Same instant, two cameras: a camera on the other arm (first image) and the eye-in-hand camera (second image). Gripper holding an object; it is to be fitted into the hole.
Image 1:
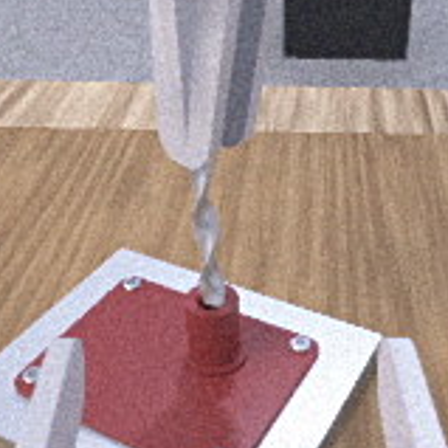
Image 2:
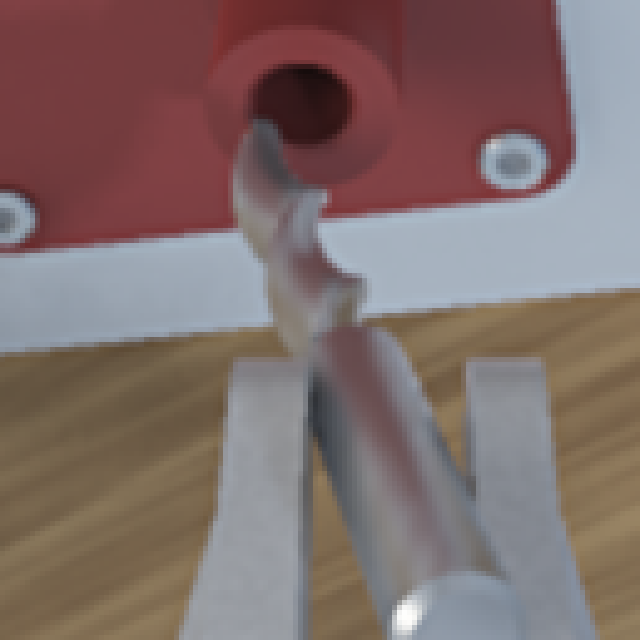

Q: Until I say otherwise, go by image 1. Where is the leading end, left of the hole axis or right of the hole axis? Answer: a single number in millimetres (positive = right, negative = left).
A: 0

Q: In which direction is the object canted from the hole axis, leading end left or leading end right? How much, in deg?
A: Right, 3°

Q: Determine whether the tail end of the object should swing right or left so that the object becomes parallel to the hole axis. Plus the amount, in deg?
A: Right, 3°

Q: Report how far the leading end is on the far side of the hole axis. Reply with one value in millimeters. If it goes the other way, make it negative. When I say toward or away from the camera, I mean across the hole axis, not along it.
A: -4

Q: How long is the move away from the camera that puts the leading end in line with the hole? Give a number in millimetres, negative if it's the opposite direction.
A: 4

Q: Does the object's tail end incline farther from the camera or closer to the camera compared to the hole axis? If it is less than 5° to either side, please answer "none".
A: Farther
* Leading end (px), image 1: (213, 302)
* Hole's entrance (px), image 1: (211, 299)
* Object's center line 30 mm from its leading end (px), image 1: (200, 192)
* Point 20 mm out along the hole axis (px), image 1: (207, 238)
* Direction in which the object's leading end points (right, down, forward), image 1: [0.10, 0.97, 0.24]
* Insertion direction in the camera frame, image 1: [0.03, 0.83, 0.55]
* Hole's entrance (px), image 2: (302, 109)
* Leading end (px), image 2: (263, 161)
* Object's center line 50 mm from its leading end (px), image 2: (386, 459)
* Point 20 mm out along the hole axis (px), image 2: (285, 272)
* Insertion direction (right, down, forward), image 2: [0.03, -0.52, 0.86]
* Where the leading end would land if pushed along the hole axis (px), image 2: (265, 143)
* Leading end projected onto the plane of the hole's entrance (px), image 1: (213, 309)
